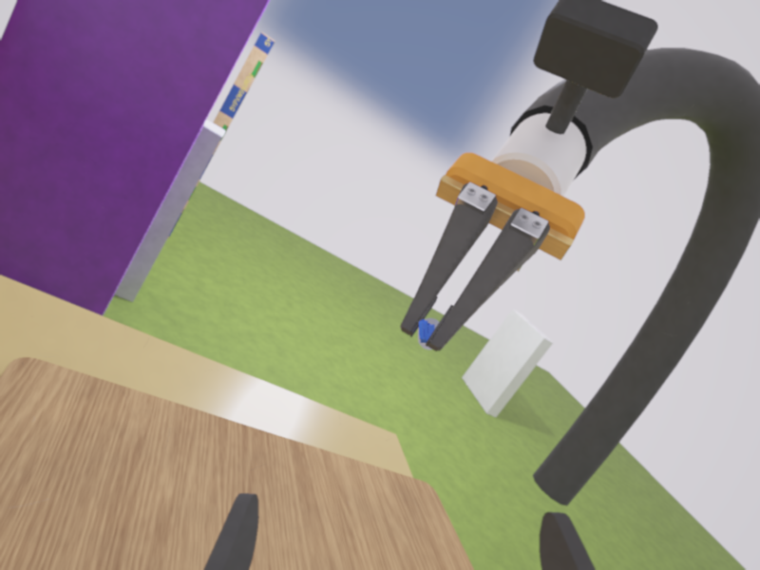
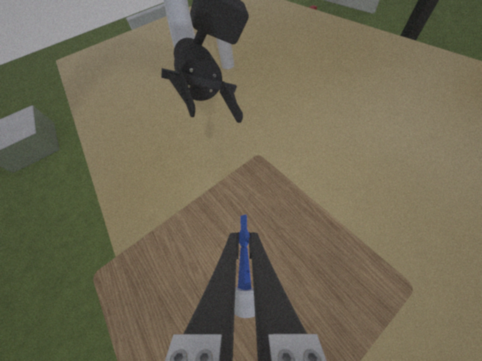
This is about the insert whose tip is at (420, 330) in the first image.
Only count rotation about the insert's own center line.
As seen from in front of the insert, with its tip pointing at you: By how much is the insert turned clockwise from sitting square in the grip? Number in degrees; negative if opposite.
-32
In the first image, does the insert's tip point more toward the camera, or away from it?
Toward
